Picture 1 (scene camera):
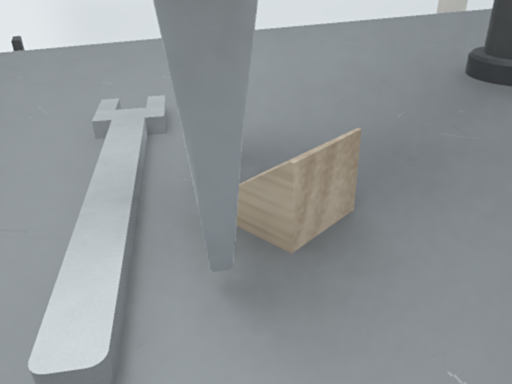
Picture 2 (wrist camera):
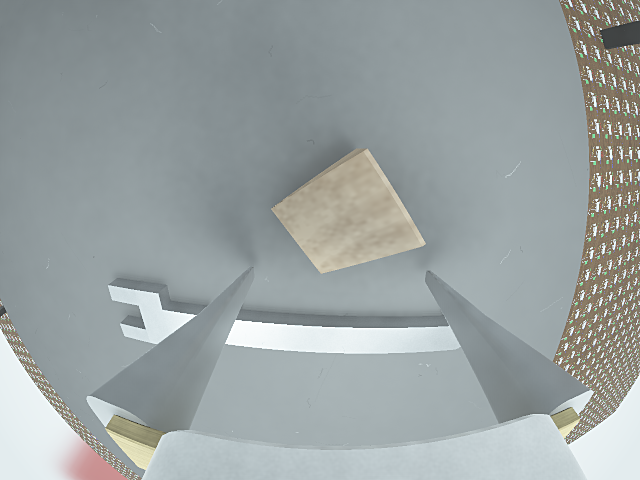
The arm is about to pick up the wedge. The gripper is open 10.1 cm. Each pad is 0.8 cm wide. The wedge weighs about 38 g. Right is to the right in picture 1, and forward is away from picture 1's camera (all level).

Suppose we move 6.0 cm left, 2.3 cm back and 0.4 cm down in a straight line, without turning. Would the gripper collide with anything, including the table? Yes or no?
Yes
